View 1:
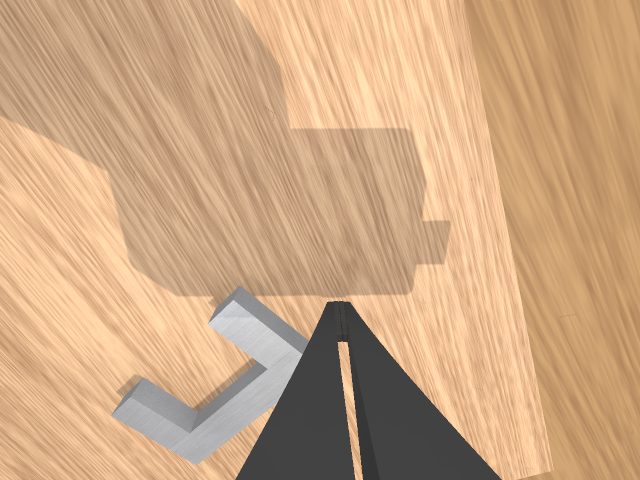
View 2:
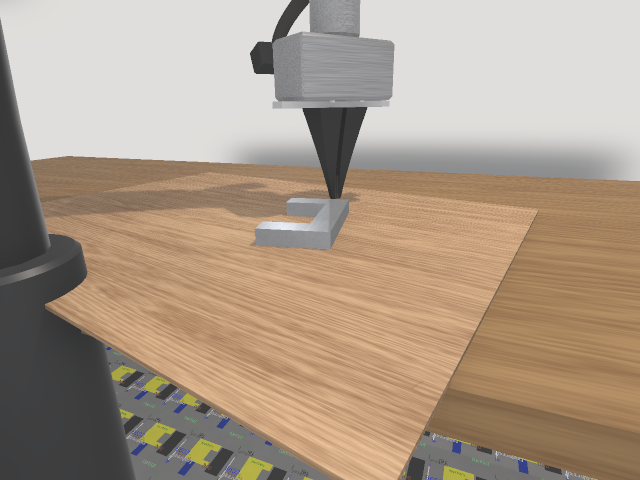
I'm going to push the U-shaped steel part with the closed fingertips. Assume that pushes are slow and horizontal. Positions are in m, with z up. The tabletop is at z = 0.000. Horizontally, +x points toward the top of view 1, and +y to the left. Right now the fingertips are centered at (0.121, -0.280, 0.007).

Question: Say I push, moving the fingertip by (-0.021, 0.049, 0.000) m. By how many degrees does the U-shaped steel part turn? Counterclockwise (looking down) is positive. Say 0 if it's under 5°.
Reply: 13

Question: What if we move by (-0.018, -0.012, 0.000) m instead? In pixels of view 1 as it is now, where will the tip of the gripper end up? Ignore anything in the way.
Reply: (361, 335)

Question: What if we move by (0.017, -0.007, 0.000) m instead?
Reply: (354, 272)

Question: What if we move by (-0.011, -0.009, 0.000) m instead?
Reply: (355, 324)
